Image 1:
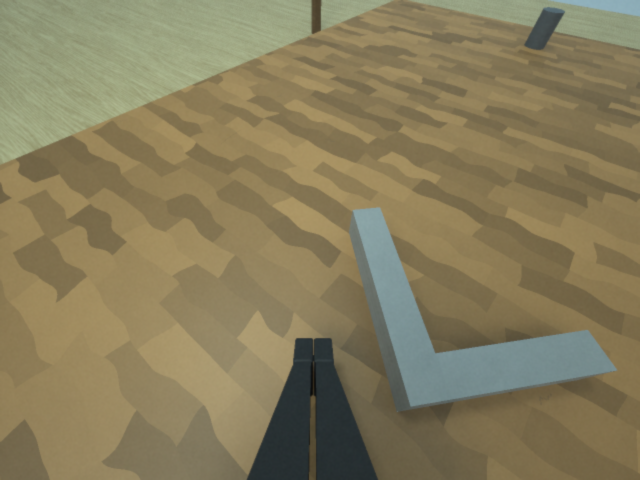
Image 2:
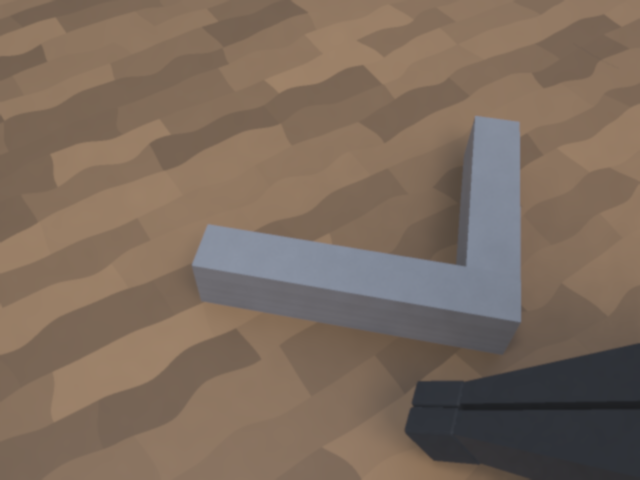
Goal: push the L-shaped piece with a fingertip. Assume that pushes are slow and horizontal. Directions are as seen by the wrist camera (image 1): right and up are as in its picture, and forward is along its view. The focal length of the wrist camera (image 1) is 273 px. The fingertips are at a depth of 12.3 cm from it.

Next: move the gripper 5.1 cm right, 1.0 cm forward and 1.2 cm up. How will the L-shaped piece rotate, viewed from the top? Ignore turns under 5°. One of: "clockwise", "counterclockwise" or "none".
none

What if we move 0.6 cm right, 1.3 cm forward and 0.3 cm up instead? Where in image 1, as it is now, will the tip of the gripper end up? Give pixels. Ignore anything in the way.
[326, 338]

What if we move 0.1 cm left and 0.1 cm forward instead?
[312, 353]

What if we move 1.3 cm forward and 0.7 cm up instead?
[314, 330]

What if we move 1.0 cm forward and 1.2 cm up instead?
[314, 321]
